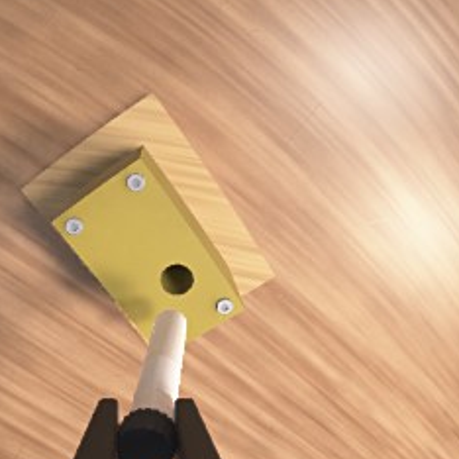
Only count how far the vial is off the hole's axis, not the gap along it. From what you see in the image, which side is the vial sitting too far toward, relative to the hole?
The left
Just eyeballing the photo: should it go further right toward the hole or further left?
It should go further right.
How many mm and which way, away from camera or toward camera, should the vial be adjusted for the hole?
7.2 mm toward the camera.
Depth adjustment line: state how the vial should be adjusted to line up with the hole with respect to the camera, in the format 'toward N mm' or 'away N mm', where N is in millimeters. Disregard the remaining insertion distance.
toward 7.2 mm
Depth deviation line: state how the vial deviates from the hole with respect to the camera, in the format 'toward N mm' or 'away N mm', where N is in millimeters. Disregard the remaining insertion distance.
away 7.2 mm
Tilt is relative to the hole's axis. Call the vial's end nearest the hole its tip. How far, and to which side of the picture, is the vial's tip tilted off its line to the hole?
6° to the right
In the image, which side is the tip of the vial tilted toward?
Right
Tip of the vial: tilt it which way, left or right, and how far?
6° to the left
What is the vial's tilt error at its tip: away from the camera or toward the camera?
The tip is off by 3° away from the camera.
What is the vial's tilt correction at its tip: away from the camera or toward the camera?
The tip needs 3° toward the camera.
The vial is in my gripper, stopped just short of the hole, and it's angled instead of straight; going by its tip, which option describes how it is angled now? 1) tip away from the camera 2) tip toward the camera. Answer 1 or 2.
1
